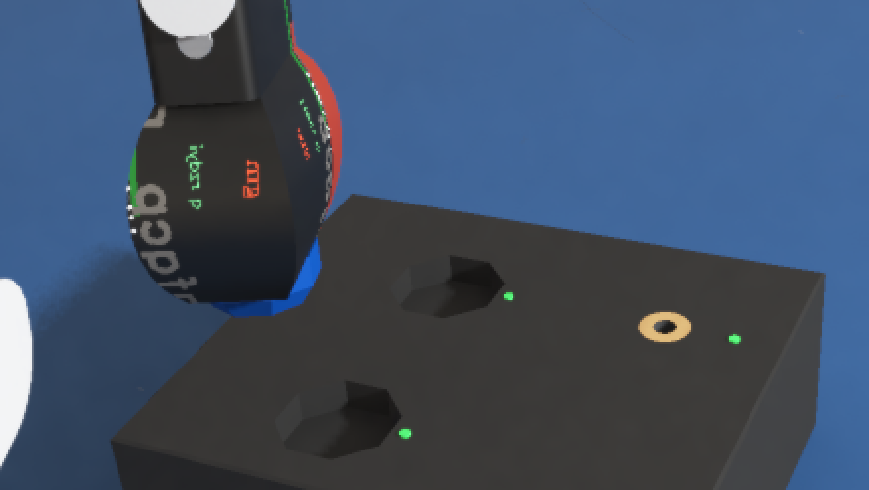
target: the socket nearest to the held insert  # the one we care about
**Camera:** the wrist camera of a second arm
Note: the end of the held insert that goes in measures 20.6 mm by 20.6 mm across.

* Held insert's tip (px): (261, 298)
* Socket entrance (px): (337, 418)
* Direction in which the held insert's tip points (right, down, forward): [0.08, 0.90, 0.43]
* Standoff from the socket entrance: 23.3 mm
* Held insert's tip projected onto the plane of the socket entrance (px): (281, 404)
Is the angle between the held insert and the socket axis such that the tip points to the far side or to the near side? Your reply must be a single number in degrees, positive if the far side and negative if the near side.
-10
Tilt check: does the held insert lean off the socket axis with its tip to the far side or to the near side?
Near side
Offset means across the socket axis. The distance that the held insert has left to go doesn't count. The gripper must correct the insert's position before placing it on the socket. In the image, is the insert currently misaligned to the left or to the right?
To the left
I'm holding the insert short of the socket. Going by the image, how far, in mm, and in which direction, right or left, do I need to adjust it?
9.7 mm, right
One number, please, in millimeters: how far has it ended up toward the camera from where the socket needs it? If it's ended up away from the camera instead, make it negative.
-7.2 mm
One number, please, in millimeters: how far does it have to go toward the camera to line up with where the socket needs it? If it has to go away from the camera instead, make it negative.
+7.2 mm
